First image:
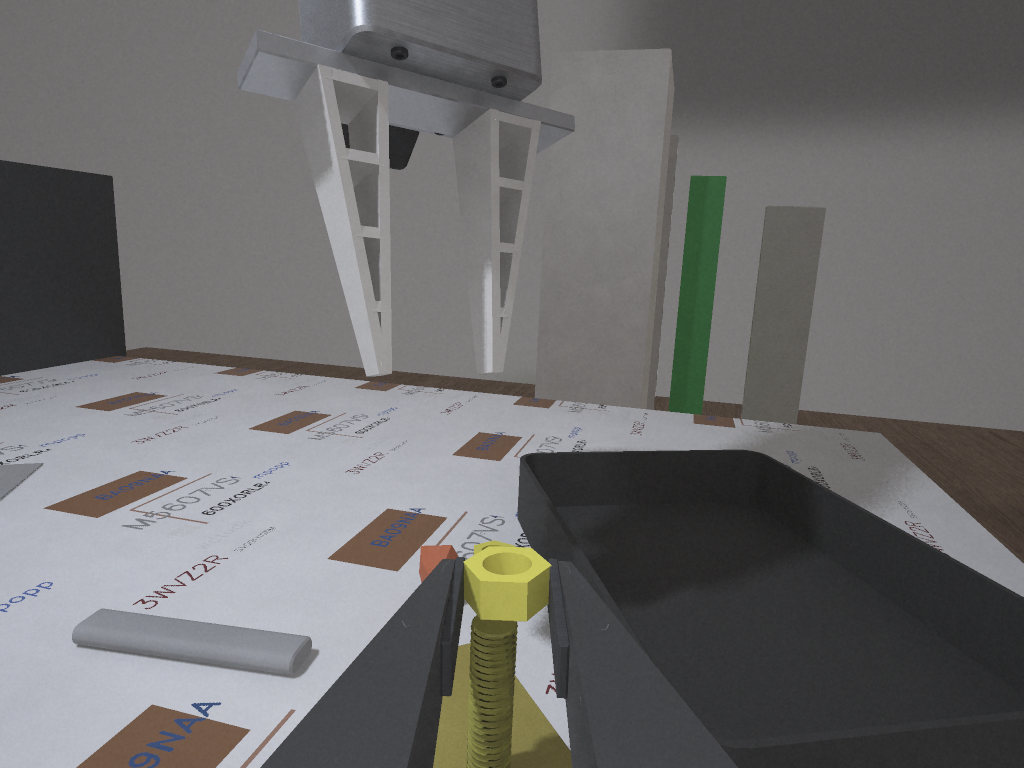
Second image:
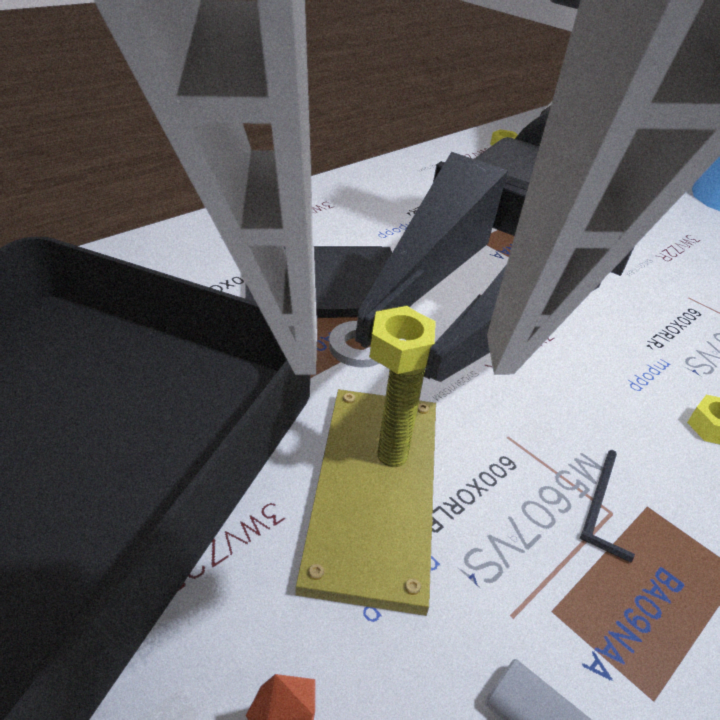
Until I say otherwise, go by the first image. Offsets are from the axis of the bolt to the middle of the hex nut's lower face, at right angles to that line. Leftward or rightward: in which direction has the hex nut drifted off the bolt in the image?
Rightward
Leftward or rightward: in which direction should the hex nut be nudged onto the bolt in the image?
Leftward
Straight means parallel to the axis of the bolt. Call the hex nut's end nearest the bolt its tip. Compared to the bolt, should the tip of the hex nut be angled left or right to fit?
Left.
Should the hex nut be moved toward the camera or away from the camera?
toward the camera
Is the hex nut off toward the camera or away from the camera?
away from the camera
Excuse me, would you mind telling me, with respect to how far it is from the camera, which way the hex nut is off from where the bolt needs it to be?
Too far from the camera
